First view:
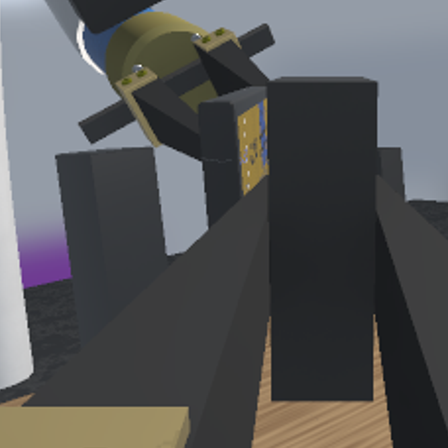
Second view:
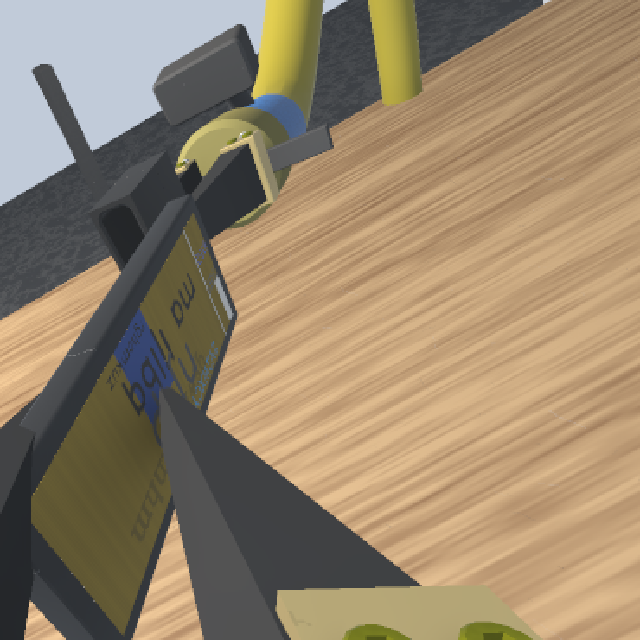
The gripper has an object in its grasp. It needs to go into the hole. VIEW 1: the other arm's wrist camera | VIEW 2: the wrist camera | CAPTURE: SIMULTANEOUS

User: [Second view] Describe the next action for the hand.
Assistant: Roll the object 3.0 deg counterclockwise, as seen from its tail end. Shift the object 17.1 mm left and 18.7 mm to the far side. Then slide it straight in.

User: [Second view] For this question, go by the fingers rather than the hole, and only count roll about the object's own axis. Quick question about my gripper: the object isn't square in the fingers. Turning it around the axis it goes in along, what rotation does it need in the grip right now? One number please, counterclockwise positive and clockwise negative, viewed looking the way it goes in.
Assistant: -26.6°

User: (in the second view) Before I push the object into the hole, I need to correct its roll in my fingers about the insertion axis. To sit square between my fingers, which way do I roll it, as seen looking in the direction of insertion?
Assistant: Clockwise
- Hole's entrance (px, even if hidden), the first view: (322,194)
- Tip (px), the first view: (222,196)
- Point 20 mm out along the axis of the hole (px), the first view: (322,178)
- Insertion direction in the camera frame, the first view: [0.00, 0.17, -0.99]
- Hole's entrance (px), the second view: (144,272)
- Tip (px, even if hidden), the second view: (204,262)
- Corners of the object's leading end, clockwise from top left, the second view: (168,202), (191,194), (237,315), (216,320)
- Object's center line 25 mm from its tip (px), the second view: (186,301)
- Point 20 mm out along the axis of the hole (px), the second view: (127,301)
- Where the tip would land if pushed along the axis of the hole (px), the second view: (207,256)
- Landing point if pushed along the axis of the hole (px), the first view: (220,200)
